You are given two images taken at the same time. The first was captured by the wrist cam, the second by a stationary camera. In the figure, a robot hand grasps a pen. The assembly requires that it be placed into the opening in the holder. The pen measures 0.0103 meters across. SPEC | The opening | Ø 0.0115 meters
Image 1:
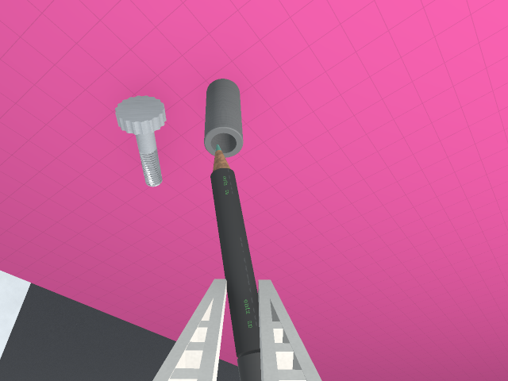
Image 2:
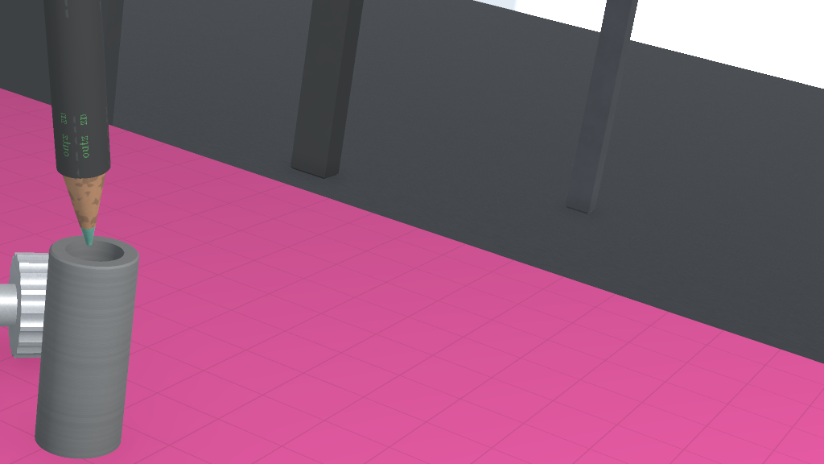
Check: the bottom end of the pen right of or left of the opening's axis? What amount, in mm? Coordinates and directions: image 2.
left, 1.3 mm

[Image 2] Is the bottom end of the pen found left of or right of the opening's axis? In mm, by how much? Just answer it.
left, 1.3 mm

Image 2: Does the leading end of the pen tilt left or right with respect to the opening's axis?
right

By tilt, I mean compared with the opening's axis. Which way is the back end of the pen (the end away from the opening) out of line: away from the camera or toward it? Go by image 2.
Toward it

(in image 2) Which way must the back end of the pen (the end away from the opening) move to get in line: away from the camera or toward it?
Away from the camera

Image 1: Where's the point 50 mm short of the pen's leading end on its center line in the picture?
(234, 244)

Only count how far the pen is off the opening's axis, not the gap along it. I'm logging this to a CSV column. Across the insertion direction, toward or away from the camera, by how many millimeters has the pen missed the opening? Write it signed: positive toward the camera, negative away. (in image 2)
-2.6

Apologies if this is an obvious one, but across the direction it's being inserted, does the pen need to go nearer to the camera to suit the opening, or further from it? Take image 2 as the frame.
nearer

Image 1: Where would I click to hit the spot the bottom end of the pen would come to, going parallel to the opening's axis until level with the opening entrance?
(217, 144)

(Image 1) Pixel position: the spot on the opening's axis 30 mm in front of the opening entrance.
(224, 191)

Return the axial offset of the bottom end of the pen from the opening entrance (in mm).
0.3 mm

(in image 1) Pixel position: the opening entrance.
(223, 143)

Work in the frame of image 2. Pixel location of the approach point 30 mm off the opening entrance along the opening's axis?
(107, 105)

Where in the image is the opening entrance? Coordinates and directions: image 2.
(94, 250)

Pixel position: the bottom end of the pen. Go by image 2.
(88, 244)

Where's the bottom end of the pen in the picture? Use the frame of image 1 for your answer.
(217, 145)

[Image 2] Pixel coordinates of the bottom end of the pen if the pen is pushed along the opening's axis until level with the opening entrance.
(88, 245)
